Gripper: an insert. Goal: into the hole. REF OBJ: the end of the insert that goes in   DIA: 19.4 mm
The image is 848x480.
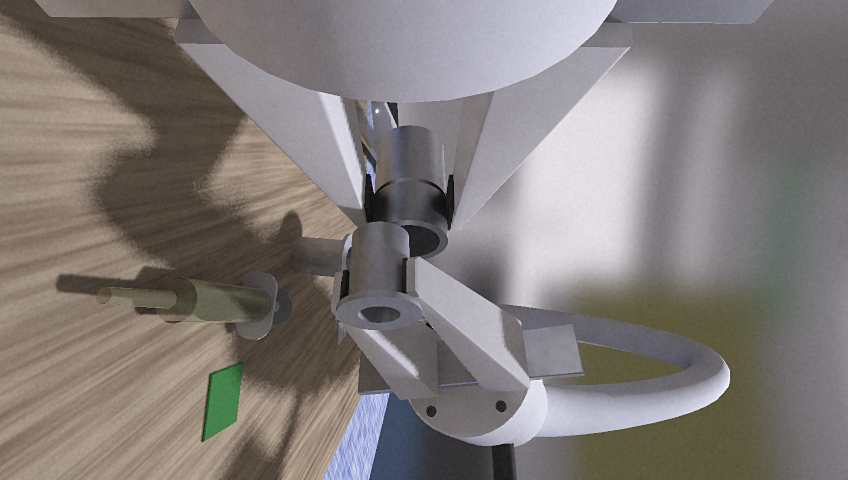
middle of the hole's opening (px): (409, 242)
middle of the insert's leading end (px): (380, 237)
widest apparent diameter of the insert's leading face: 57 px
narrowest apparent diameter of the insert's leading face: 31 px
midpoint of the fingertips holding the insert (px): (372, 282)
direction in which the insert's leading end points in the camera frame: [-0.04, -0.83, 0.55]
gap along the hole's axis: 0.7 mm
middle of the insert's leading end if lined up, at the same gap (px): (409, 243)
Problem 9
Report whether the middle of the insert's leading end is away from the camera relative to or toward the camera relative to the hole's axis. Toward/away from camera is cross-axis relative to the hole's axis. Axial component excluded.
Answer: toward
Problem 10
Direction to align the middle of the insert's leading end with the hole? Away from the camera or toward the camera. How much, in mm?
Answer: away, 3.1 mm
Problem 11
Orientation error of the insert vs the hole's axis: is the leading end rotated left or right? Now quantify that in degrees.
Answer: left, 2 degrees
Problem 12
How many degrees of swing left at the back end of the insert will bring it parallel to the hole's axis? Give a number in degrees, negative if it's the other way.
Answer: 2
